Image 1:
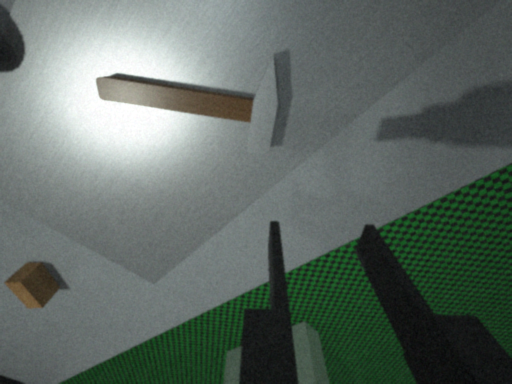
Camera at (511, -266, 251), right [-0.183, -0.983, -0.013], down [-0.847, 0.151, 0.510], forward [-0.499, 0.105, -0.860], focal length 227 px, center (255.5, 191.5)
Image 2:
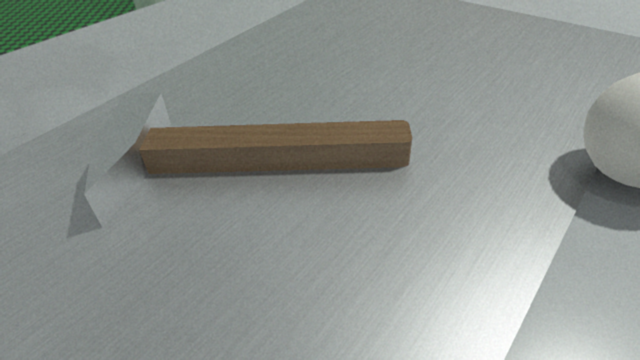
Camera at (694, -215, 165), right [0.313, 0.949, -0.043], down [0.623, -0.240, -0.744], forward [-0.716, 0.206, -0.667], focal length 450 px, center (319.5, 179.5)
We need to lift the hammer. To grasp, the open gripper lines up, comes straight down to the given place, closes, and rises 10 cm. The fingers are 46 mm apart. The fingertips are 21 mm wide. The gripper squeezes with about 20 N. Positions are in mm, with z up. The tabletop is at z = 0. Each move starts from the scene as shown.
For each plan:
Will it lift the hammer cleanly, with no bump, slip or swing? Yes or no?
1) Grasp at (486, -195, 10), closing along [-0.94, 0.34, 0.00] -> Yes
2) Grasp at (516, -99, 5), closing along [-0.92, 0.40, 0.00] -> No
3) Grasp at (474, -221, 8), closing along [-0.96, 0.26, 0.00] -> Yes
